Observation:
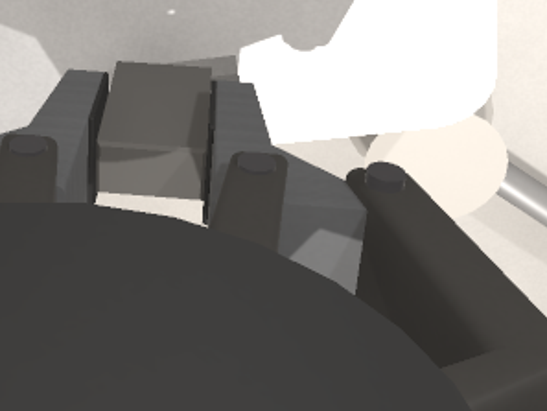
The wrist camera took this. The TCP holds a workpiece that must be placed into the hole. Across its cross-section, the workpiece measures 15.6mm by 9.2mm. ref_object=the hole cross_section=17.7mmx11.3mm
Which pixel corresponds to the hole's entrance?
(187, 90)
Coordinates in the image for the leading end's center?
(163, 86)
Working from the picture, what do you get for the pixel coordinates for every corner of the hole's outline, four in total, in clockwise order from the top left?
(129, 67), (235, 55), (245, 112), (142, 123)
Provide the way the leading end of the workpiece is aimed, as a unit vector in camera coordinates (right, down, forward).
[0.08, -0.45, 0.89]
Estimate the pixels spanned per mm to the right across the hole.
6.0
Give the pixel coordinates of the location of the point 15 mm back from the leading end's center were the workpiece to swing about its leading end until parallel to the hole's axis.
(155, 139)
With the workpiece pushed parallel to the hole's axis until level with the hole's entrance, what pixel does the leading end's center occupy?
(164, 82)
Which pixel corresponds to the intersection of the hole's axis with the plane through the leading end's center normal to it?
(187, 94)
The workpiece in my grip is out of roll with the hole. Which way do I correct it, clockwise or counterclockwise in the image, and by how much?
Counterclockwise, by 13°.
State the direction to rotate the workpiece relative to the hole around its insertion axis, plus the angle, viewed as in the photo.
counterclockwise, 13°
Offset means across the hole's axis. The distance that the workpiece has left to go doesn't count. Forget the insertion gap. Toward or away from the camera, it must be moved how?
Away from the camera
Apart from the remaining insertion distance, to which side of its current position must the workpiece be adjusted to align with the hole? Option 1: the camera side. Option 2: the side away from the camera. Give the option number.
2
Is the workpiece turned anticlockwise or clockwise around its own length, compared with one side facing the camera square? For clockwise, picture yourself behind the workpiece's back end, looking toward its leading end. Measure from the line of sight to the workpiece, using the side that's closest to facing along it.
Anticlockwise
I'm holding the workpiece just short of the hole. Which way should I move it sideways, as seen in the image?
Right.
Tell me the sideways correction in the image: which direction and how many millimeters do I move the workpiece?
Right, 4.1 mm
